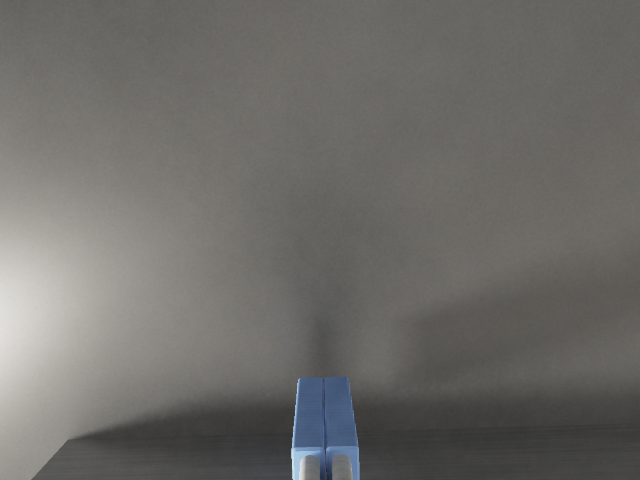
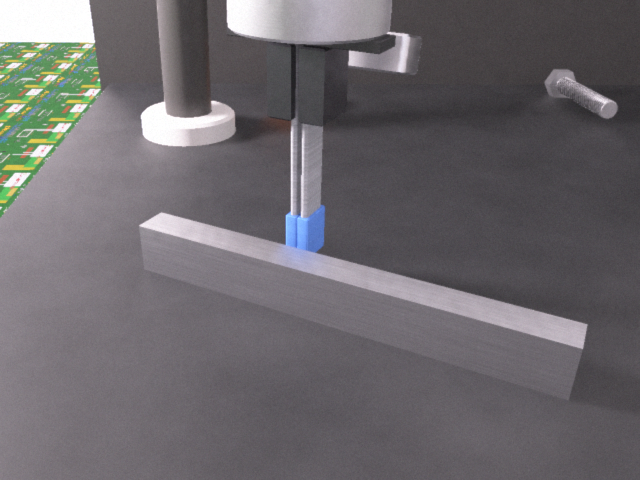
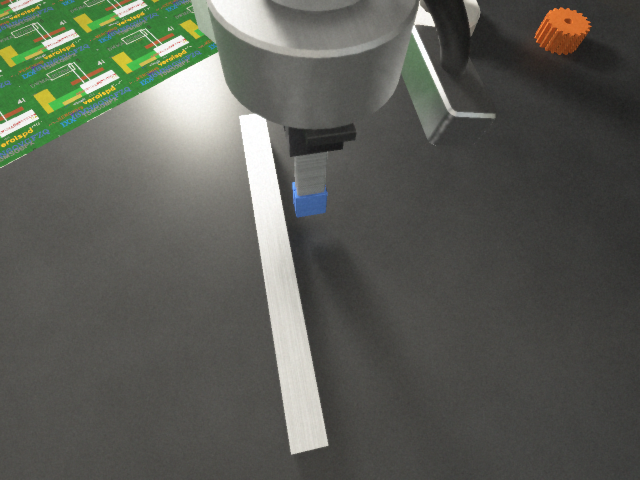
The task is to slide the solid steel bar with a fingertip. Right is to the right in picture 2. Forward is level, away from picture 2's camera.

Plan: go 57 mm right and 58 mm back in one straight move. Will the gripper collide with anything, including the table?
Yes.
